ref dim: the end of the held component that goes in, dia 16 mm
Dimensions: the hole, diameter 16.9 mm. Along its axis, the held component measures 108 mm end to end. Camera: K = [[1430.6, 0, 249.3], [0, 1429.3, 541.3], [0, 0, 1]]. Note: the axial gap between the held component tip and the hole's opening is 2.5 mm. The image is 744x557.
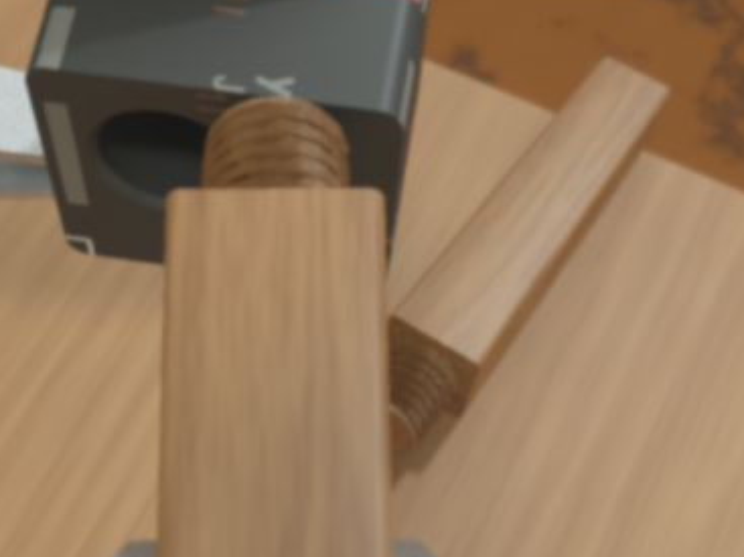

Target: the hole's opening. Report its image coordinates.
[166, 163]
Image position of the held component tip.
[275, 150]
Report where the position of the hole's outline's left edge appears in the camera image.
[95, 146]
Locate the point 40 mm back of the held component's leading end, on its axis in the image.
[274, 443]
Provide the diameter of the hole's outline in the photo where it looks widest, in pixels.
146 px
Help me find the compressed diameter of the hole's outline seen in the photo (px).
85 px
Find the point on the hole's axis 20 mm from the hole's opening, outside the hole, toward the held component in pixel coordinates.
[130, 311]
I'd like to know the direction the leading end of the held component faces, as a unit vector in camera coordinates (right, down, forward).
[0.01, -0.84, 0.55]
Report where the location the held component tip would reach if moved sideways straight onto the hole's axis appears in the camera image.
[162, 181]
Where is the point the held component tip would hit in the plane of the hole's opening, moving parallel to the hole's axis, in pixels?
[279, 132]
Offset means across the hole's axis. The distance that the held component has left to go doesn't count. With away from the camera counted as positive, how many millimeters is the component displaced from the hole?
-10.8 mm
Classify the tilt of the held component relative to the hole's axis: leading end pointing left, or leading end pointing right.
left
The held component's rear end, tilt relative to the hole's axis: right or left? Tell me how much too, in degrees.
right, 7.5 degrees
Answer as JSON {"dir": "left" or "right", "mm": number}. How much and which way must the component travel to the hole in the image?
{"dir": "left", "mm": 11.5}
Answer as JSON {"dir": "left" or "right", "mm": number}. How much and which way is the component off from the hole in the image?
{"dir": "right", "mm": 11.5}
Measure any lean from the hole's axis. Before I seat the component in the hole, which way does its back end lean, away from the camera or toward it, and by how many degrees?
Toward the camera, by 13.0 degrees.
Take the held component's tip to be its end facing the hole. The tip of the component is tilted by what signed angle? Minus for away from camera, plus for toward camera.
-13.0°
